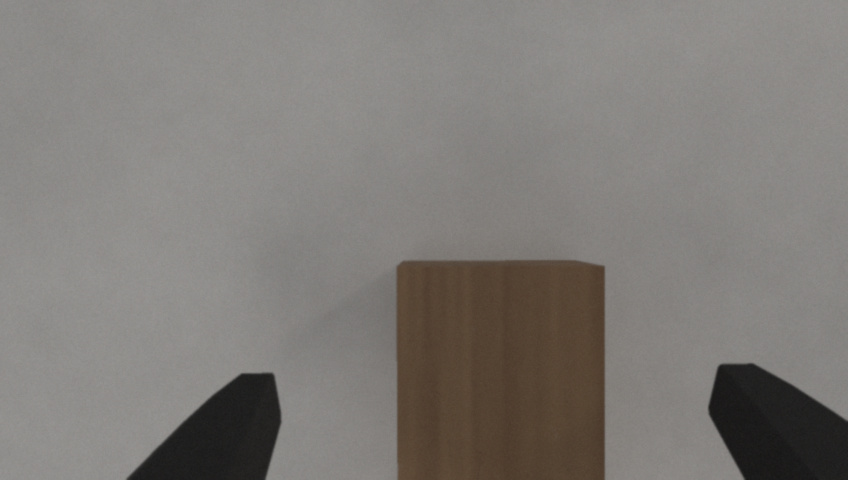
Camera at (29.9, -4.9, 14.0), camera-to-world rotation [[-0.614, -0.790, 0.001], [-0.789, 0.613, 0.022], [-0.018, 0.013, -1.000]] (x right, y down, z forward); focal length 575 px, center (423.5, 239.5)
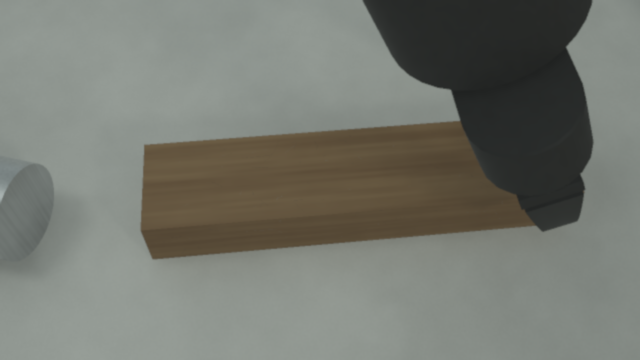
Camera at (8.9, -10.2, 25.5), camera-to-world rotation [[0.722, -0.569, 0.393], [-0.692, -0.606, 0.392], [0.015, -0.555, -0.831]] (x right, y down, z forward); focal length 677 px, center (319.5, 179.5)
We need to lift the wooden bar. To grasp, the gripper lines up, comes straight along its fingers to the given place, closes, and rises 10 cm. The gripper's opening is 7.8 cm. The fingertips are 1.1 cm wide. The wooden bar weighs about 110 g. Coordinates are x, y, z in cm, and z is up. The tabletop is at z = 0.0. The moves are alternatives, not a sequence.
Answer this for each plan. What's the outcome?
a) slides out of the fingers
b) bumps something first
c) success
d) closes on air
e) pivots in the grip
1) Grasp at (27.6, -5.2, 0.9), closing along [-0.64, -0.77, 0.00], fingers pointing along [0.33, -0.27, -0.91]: c
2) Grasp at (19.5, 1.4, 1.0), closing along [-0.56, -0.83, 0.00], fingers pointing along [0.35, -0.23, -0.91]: c
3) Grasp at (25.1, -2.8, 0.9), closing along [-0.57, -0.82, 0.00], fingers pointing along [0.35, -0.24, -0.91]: c
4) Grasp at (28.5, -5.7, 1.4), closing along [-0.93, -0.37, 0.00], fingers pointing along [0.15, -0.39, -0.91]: a
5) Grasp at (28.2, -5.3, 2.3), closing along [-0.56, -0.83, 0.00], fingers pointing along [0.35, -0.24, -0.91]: c
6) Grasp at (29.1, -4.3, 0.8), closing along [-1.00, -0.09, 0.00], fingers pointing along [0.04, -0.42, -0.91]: b
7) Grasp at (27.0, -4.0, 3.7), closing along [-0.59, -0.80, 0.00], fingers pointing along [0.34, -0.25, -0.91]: d
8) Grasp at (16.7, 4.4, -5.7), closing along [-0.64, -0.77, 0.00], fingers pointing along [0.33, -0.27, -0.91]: b
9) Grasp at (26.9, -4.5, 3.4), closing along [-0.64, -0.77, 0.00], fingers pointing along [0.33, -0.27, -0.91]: d
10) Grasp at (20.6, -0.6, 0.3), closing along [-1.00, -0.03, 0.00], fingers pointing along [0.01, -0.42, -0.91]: b
